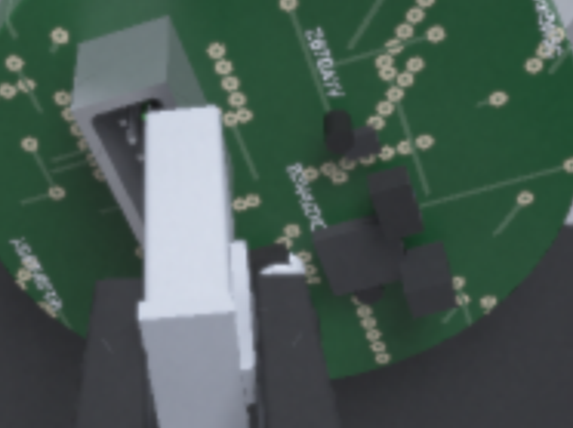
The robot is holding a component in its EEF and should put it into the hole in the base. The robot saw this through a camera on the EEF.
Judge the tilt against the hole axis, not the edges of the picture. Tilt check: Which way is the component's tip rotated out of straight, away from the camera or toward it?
The tip is rotated 2° toward the camera.
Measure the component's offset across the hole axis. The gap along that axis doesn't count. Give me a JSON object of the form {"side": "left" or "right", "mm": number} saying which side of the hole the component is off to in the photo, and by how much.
{"side": "right", "mm": 3.8}
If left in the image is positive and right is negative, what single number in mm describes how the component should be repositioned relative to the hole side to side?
+3.8 mm
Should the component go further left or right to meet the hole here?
left
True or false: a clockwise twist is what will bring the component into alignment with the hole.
False
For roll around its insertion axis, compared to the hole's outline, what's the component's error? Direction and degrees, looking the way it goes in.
Clockwise 14°
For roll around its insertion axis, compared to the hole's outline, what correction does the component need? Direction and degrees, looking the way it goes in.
Counterclockwise 14°
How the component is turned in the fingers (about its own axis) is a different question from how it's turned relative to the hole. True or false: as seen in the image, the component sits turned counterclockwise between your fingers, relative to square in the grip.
True
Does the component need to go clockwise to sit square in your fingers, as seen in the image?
Yes
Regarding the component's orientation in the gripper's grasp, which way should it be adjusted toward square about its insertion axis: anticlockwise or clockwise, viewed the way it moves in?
Clockwise
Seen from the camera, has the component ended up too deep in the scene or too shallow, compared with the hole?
Too shallow
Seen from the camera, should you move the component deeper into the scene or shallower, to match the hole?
Deeper
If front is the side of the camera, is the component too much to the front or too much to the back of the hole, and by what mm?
Too much to the front, 2.9 mm.
